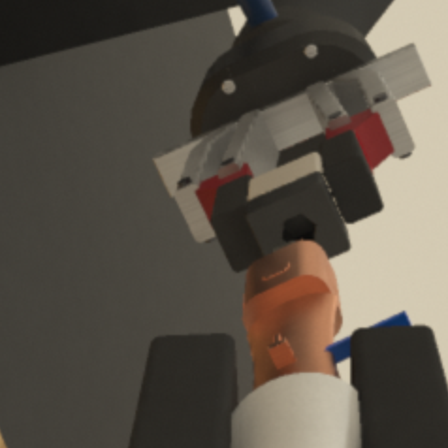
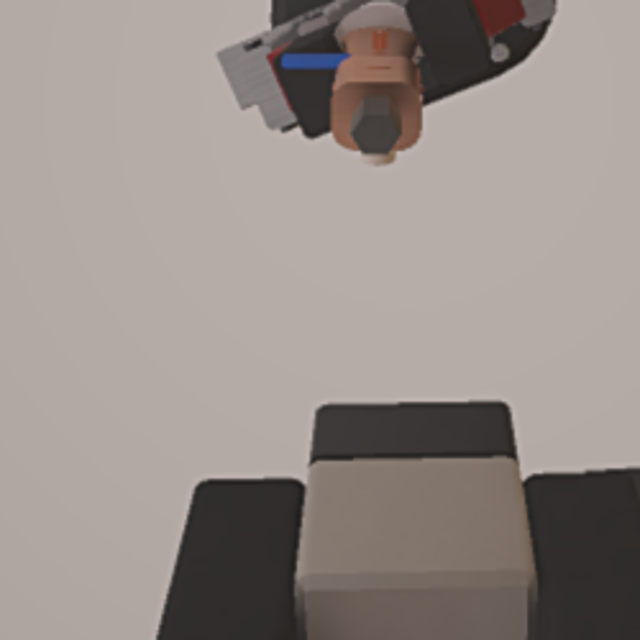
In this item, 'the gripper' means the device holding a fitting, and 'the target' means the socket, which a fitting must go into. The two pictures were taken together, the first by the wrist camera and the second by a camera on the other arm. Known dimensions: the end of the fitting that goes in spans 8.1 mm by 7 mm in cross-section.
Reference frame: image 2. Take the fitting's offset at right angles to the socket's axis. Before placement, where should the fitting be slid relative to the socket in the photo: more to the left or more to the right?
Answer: It should be slid more to the right.

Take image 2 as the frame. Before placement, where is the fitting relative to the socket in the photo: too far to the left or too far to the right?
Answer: It's too far to the left.

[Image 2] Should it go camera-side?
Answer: No.

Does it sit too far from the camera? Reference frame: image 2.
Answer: No.
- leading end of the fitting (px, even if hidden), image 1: [290, 260]
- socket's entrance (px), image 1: [298, 232]
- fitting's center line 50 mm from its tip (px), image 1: [295, 434]
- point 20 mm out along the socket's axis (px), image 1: [300, 266]
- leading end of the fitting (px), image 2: [375, 135]
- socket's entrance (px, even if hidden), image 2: [414, 476]
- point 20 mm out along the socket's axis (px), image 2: [412, 374]
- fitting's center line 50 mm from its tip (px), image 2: [380, 40]
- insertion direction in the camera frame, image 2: [0.01, 0.35, -0.94]
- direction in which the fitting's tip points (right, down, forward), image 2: [0.01, 0.35, -0.94]
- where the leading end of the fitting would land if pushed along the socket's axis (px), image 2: [364, 337]
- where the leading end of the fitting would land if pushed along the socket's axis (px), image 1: [288, 161]

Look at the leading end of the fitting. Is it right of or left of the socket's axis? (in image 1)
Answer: left

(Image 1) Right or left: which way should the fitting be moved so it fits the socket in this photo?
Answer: right

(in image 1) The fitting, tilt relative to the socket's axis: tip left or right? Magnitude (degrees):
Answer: 0.0°

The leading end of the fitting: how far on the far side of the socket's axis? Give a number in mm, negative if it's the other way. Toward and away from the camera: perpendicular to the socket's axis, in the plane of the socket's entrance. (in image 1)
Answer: -18.6

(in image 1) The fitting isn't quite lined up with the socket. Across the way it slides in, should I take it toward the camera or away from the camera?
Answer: away
